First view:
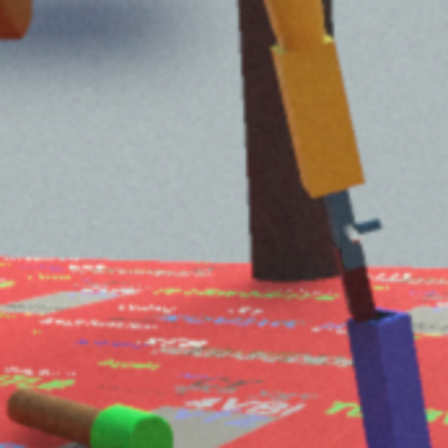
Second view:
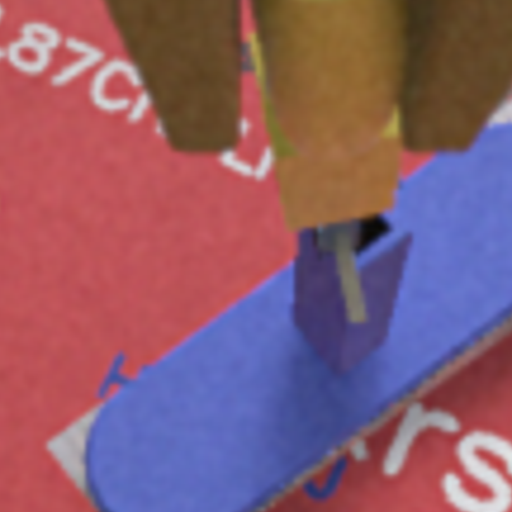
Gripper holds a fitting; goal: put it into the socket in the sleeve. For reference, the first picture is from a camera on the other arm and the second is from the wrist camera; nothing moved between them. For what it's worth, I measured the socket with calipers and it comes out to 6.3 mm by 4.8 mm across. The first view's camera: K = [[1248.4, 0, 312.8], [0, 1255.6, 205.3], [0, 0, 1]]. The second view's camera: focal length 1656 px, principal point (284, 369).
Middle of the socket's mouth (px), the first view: (377, 315)
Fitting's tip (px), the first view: (363, 316)
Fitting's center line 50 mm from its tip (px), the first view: (299, 32)
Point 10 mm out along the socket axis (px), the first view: (368, 259)
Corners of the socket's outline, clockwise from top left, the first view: (355, 317), (377, 309), (399, 313), (377, 321)
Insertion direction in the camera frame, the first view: [0.17, 0.97, 0.16]
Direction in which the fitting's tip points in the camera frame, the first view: [0.22, 0.94, 0.28]
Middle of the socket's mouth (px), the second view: (355, 219)
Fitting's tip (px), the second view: (331, 229)
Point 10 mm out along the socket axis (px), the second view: (361, 182)
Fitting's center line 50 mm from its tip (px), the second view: (325, 75)
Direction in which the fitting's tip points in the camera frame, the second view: [0.04, 0.13, 0.99]
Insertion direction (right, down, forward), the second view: [-0.01, 0.25, 0.97]
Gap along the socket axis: 0.6 mm
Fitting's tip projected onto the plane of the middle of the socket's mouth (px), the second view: (331, 231)
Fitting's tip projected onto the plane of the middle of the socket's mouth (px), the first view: (363, 319)
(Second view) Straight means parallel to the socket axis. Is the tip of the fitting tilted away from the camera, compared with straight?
Yes
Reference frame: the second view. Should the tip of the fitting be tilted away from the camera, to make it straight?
No
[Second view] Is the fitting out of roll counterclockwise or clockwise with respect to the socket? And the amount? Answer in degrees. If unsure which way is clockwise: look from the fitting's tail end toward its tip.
Clockwise, 26°
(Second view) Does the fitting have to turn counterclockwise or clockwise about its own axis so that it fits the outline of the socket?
Counterclockwise
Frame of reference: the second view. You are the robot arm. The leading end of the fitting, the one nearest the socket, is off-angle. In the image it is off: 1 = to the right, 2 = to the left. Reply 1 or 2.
1
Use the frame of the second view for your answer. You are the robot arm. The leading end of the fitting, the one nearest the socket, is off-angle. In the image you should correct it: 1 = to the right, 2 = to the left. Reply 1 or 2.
2
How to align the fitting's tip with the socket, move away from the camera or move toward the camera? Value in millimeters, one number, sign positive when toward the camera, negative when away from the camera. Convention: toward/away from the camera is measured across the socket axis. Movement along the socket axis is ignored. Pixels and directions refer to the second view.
-1.6
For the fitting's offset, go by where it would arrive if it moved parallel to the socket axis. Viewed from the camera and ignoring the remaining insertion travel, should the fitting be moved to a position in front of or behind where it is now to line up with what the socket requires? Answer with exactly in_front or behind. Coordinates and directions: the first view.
behind
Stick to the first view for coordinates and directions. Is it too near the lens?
Yes
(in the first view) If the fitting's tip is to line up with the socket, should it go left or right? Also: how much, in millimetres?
Right, 2.5 mm
